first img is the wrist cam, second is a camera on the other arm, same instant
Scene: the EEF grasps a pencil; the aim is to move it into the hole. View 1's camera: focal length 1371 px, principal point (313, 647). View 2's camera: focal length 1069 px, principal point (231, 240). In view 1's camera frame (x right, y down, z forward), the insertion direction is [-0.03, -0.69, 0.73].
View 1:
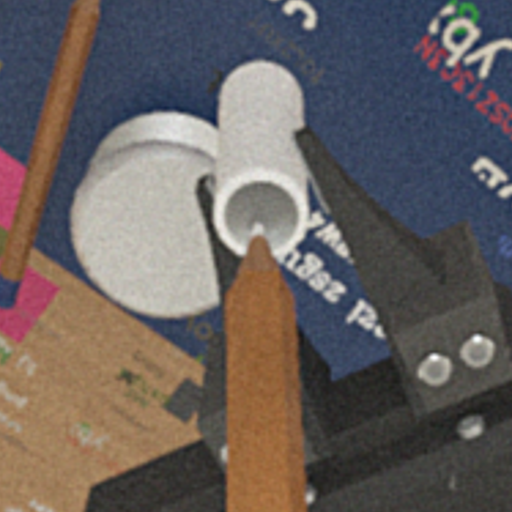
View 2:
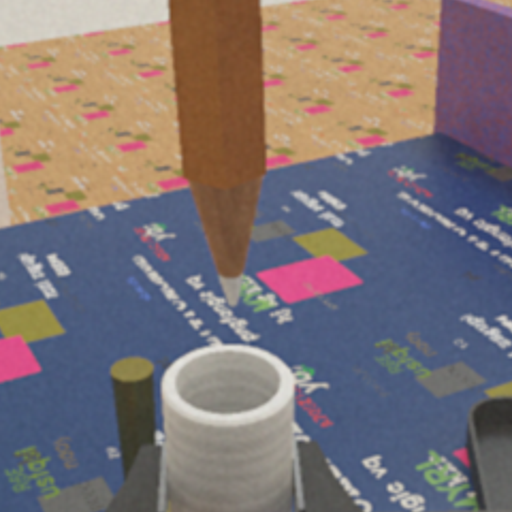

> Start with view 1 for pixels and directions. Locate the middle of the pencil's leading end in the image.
(258, 226)
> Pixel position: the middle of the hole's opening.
(261, 216)
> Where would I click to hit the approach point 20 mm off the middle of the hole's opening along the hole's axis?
(261, 275)
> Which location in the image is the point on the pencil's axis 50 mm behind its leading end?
(264, 429)
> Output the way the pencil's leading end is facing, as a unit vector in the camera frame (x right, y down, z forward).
[-0.04, -0.76, 0.65]
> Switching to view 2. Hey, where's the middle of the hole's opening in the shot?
(227, 381)
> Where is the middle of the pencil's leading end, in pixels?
(232, 303)
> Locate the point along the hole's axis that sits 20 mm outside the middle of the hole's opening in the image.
(223, 234)
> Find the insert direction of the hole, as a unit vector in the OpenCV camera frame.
[0.02, 0.87, 0.49]
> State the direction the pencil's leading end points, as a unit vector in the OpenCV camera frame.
[0.05, 0.82, 0.57]
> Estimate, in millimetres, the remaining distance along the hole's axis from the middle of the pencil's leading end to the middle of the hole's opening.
9 mm
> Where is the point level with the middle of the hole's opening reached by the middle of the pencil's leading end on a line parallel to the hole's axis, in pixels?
(234, 367)
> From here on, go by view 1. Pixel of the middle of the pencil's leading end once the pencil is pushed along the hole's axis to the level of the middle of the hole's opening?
(258, 200)
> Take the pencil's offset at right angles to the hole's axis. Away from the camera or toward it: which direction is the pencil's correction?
Away from the camera.
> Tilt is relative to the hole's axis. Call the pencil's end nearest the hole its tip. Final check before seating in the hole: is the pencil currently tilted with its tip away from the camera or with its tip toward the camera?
It is tilted with its tip 6° toward the camera.
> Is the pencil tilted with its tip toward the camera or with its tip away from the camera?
It's tilted 6° with its tip toward the camera.
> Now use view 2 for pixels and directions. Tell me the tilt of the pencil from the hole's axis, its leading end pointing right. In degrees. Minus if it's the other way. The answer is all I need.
2
